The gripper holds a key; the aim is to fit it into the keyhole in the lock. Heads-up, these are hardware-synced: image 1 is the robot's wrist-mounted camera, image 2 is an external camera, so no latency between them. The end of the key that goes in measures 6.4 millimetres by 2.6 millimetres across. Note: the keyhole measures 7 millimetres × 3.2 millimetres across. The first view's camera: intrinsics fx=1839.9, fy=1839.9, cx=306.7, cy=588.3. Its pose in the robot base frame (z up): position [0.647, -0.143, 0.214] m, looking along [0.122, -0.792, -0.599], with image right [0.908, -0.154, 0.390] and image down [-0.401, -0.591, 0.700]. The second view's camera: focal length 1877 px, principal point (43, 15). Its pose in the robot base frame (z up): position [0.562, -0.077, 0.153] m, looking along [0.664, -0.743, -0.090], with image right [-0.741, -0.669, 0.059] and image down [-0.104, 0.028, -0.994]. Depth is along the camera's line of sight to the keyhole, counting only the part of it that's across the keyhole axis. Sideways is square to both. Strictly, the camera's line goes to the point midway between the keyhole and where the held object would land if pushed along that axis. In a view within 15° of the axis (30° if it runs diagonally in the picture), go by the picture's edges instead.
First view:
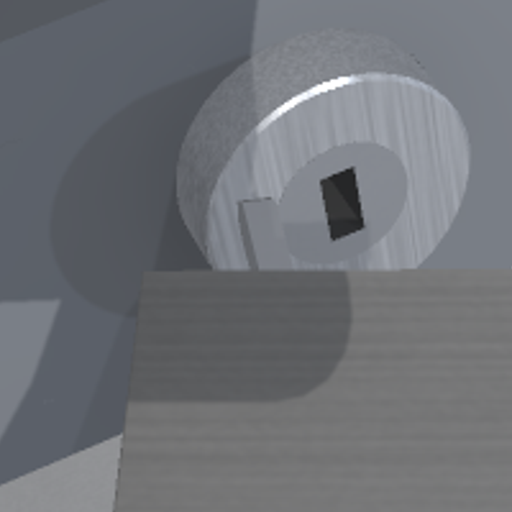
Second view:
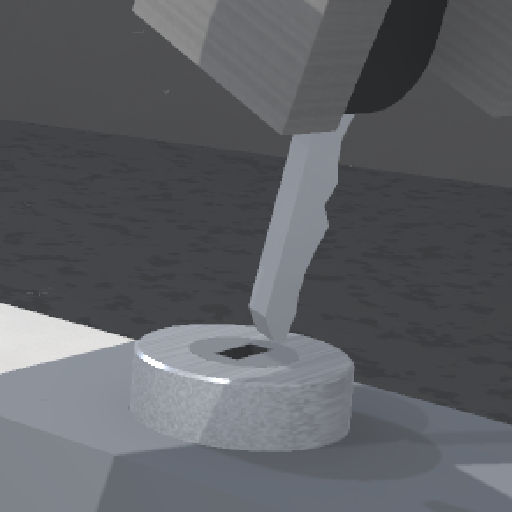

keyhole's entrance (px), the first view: (342, 204)
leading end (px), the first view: (253, 208)
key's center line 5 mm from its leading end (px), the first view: (263, 249)
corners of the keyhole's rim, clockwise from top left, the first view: (319, 180), (353, 165), (364, 228), (331, 241)
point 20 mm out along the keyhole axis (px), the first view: (443, 349)
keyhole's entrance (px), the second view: (243, 351)
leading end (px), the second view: (271, 334)
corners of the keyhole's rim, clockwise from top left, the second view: (213, 353), (250, 343), (273, 350), (236, 360)
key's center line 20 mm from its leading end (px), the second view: (317, 160)
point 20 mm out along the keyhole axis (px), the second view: (256, 177)
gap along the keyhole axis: 5 mm
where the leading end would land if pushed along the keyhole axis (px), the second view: (267, 382)
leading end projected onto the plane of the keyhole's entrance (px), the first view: (229, 171)
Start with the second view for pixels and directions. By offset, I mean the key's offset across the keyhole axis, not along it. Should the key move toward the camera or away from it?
away
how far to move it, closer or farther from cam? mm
farther, 12 mm
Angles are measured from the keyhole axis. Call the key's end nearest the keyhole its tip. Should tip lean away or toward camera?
toward
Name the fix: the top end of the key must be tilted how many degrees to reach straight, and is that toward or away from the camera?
8 degrees away from the camera
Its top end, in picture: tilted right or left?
right
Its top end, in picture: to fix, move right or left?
left
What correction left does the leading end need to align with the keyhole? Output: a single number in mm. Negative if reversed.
+3
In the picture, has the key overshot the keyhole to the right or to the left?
It has overshot to the right.
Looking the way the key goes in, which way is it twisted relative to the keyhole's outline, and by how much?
Clockwise, 9°
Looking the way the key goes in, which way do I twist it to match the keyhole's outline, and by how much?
Counterclockwise, 9°
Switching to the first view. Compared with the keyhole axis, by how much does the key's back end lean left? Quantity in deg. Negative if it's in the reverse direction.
+12
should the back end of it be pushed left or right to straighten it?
right
